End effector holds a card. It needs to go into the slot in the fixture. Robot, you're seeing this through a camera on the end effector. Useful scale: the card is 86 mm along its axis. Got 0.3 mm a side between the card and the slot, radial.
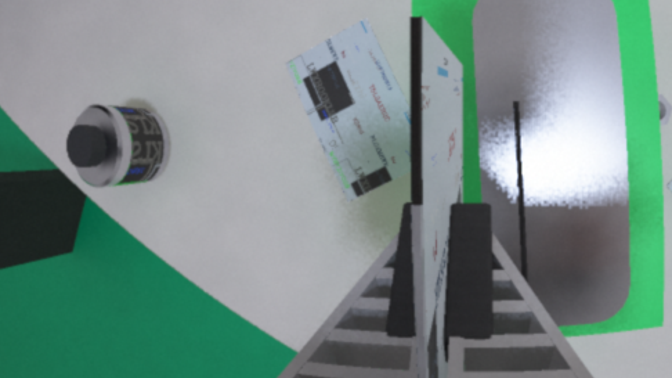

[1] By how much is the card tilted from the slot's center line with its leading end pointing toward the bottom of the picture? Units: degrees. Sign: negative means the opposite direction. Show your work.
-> Leading end at (460,176)
50 mm back along its center line: (448,235)
If it were straight, that would be at (429,205)
The difference has a component of 30.0 px toward the bottom of the picture
At about 6.64 px/mm, that's 30.0 / 6.64 = 4.5 mm
Its rear end leans asin(4.5 / 50) = 5° that way, so its leading end points toward the top of the picture
So: -5
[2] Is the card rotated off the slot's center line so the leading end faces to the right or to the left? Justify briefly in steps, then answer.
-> Leading end at (460,176)
50 mm back along its center line: (448,235)
If it were straight, that would be at (429,205)
The difference has a component of 18.3 px to the right
At about 6.74 px/mm, that's 18.3 / 6.74 = 2.7 mm
Its rear end leans asin(2.7 / 50) = 3° that way, so its leading end points to the left
So: left
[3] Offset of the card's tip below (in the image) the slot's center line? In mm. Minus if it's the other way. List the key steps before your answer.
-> Leading end at (460,176), slot at (521,208)
Gap along the axis ≈ 4.2 mm
Pushed straight in, it lands at (462,174)
Its miss has a component of 33.9 px toward the top of the picture
Scale that way ≈ 3.92 px/mm
Offset = 33.9 / 3.92 = 8.6 mm
So: -8.6
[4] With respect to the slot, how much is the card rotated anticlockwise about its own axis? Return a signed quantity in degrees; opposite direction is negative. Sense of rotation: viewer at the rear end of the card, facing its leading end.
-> -3
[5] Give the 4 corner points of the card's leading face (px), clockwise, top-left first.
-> (458,71), (462,71), (463,274), (459,274)
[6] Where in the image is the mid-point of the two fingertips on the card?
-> (447,217)
